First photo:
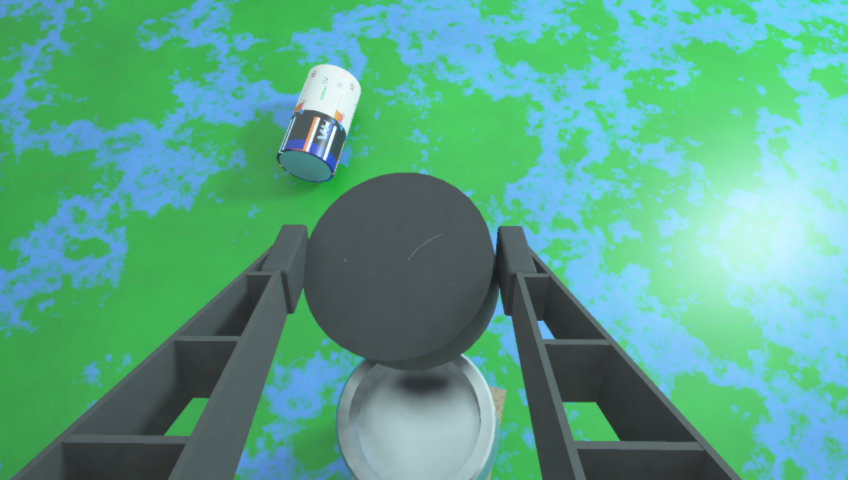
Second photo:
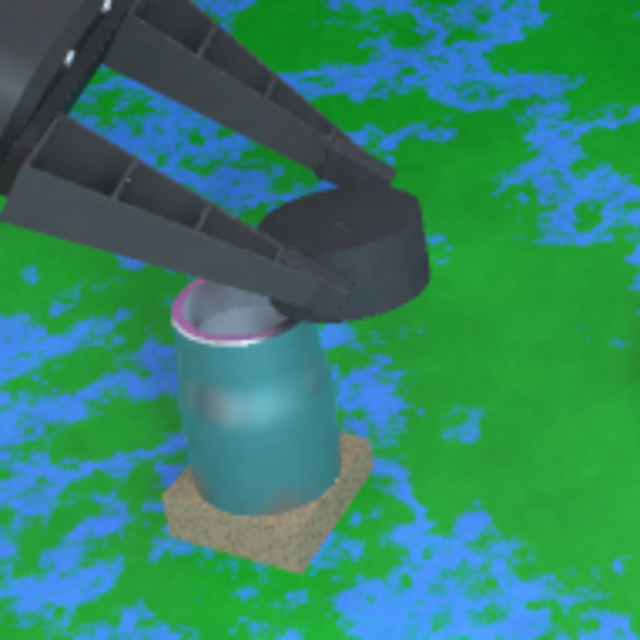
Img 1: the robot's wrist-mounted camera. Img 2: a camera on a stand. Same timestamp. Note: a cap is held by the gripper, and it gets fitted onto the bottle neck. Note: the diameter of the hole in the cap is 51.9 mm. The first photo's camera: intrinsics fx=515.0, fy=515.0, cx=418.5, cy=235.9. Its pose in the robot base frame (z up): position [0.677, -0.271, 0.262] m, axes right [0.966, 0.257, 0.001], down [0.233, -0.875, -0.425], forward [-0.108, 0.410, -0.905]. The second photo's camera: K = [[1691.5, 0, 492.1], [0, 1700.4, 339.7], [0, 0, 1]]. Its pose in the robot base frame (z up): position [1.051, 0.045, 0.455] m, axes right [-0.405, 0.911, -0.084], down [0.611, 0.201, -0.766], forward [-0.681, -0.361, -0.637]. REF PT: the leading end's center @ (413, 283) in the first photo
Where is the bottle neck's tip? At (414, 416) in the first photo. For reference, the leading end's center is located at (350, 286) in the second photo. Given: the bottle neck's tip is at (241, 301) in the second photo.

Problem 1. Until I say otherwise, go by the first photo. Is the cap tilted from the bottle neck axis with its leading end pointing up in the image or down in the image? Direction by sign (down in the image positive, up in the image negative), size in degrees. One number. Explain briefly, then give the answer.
Leading end at (413, 283)
20 mm back along its center line: (399, 266)
If it were straight, that would be at (407, 259)
The difference has a component of 6.3 px down in the image
At about 3.09 px/mm, that's 6.3 / 3.09 = 2.0 mm
Its rear end leans asin(2.0 / 20) = 6° that way, so its leading end points up in the image
=> -6
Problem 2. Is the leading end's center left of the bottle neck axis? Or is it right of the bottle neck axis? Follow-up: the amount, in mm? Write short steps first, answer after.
Leading end at (413, 283), bottle neck at (414, 416)
Gap along the axis ≈ 9.5 mm
Pushed straight on, it lands at (416, 293)
Its miss has a component of 2.0 px right
Scale that way ≈ 3.01 px/mm
Offset = 2.0 / 3.01 = 0.7 mm
=> 0.7 mm right
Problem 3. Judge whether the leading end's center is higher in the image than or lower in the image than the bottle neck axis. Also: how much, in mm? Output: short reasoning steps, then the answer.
Leading end at (413, 283), bottle neck at (414, 416)
Gap along the axis ≈ 9.5 mm
Pushed straight on, it lands at (416, 293)
Its miss has a component of 122.5 px up in the image
Scale that way ≈ 3.0 px/mm
Offset = 122.5 / 3.0 = 40.8 mm
=> 40.8 mm higher
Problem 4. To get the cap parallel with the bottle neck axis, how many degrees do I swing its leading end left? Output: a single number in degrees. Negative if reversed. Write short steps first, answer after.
Leading end at (413, 283)
20 mm back along its center line: (399, 266)
If it were straight, that would be at (407, 259)
The difference has a component of 8.4 px left
At about 3.35 px/mm, that's 8.4 / 3.35 = 2.5 mm
Its rear end leans asin(2.5 / 20) = 7° that way, so its leading end points right
=> 7
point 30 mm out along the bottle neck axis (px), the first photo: (403, 401)
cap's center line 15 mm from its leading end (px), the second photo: (343, 246)
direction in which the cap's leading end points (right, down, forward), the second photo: [0.13, 0.88, 0.45]
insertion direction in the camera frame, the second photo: [0.05, 0.82, 0.57]
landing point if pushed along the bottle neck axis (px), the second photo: (353, 309)
